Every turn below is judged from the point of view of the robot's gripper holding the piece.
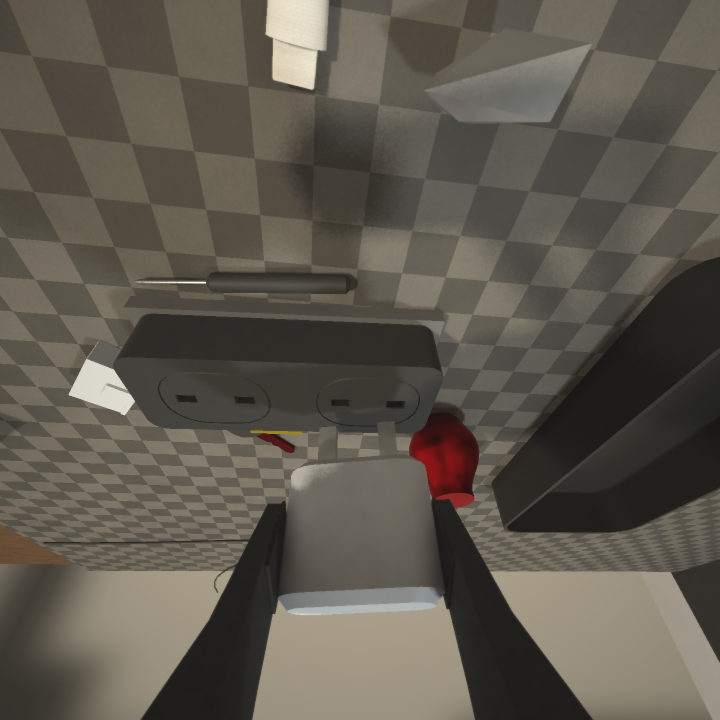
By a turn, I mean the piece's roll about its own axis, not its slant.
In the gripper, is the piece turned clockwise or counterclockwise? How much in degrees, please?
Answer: counterclockwise, 6.6 degrees
